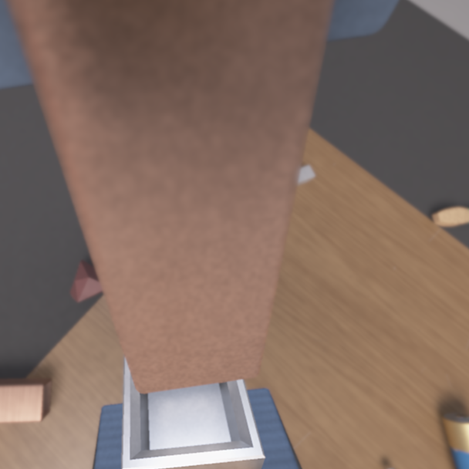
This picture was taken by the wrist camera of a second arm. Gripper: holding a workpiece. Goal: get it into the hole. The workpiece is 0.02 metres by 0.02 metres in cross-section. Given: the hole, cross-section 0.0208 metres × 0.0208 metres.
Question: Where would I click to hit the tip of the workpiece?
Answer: [187, 329]
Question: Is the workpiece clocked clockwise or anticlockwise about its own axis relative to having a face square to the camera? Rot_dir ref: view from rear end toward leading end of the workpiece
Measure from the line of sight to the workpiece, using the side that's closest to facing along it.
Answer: anticlockwise
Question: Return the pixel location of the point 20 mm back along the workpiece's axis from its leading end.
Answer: [181, 248]
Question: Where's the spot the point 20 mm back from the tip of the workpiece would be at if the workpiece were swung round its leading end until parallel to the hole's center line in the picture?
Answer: [181, 248]
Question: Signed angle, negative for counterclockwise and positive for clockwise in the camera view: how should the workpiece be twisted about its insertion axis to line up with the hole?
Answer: 2.0°
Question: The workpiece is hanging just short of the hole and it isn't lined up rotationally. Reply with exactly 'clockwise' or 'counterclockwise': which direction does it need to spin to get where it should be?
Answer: clockwise
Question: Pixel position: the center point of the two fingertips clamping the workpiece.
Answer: [168, 15]
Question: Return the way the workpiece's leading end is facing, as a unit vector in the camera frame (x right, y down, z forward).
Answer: [0.11, 0.77, 0.63]
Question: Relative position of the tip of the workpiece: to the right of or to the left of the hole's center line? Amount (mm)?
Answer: 2 mm right
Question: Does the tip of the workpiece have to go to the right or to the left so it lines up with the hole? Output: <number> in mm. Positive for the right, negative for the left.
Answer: -2
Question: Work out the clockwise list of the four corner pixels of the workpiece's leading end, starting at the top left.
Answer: [131, 294], [228, 280], [262, 376], [135, 394]
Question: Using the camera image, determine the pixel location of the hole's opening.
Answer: [183, 390]
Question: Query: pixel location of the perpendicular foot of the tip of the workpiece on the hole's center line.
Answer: [176, 330]
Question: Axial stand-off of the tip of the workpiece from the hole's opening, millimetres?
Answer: 24 mm
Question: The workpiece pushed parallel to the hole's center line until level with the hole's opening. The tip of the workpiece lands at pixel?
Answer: [192, 390]
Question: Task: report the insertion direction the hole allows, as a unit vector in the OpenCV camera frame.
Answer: [0.11, 0.77, 0.63]
